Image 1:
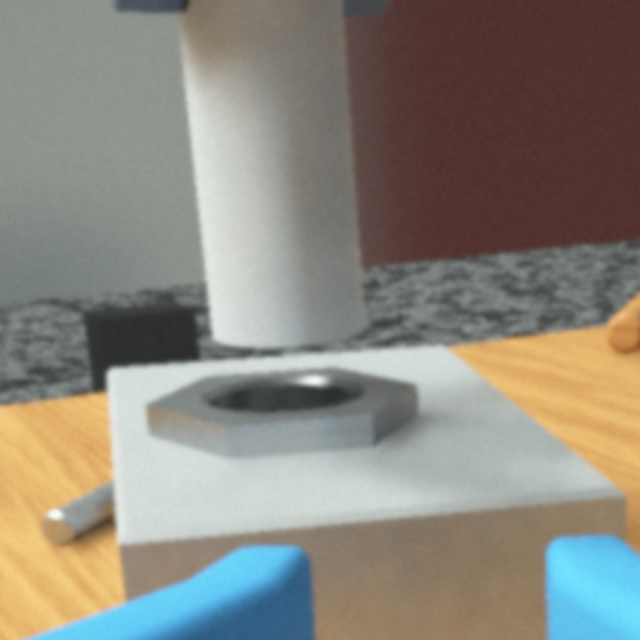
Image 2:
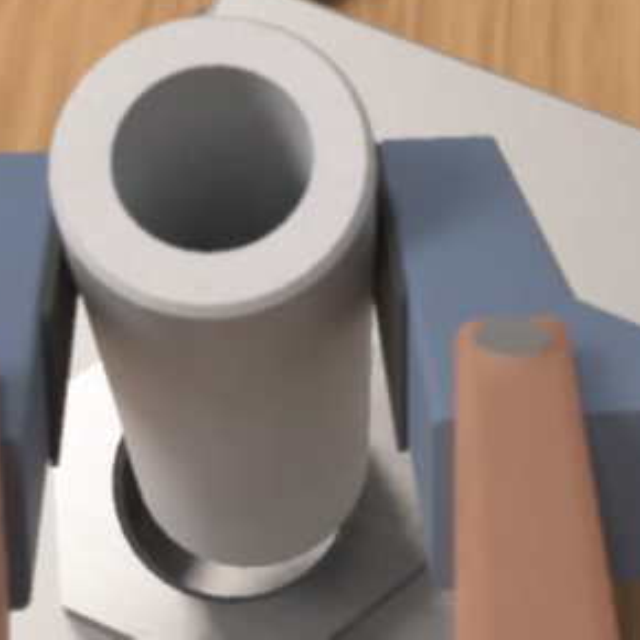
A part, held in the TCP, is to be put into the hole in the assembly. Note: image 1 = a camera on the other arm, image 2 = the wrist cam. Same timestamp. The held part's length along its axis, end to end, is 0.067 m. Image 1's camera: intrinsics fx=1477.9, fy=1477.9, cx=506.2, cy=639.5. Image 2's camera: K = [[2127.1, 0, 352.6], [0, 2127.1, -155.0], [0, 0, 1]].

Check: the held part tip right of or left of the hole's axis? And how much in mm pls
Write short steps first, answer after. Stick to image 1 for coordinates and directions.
Tip at (289, 331), hole at (284, 393)
Gap along the axis ≈ 9.0 mm
Pushed straight in, it lands at (293, 392)
Its miss has a component of 9.8 px right
Scale that way ≈ 6.77 px/mm
Offset = 9.8 / 6.77 = 1.4 mm
Answer: Right, 1.4 mm
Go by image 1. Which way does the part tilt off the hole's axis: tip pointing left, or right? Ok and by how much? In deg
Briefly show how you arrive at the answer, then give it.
Tip at (289, 331)
30 mm back along its center line: (270, 115)
If it were straight, that would be at (273, 115)
The difference has a component of 3.3 px left
At about 7.25 px/mm, that's 3.3 / 7.25 = 0.5 mm
Its upper end leans asin(0.5 / 30) = 1° that way, so its tip points right
Answer: Right, 1°
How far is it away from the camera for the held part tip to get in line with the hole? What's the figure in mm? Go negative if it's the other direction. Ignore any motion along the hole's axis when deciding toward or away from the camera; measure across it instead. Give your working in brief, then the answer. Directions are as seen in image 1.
Image 1: tip at (289, 331), hole at (284, 393)
Image 2: tip at (252, 447), hole at (236, 475)
Let g be the gap along the axis, d the offset away from image 1's camera, and s the offset to the right in image 1
s ≈ 1.5 mm
In image 1 it looks 9.0 mm out along the axis: 0.98 g + 0.21 d = 9.0
In image 2 it looks 2.4 mm out along the axis: 0.28 g + 0.79 d - 0.55 s = 2.4
Solving: g = 9.0 mm, d = 0.9 mm
Answer: -0.9
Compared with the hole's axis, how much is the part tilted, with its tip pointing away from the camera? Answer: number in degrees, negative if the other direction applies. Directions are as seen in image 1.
1
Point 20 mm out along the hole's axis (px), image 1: (273, 256)
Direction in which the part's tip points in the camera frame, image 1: [0.03, 0.92, 0.40]
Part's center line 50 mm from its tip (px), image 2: (225, 250)
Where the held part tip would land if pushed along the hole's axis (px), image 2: (253, 475)
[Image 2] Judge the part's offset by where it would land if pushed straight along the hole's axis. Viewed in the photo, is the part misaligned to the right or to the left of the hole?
Right
